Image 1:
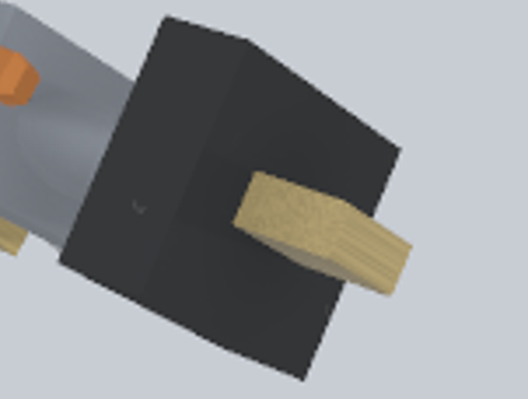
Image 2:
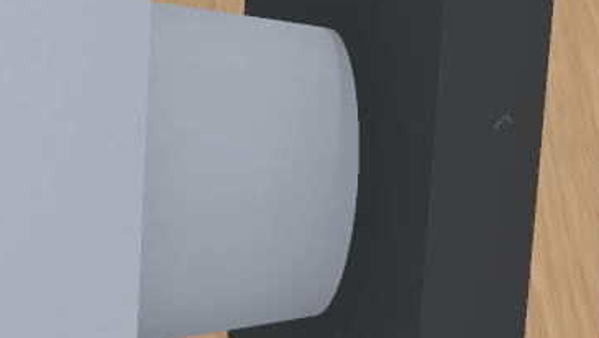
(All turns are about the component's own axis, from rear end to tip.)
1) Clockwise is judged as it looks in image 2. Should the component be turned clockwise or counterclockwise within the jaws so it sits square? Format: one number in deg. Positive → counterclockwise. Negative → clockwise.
7
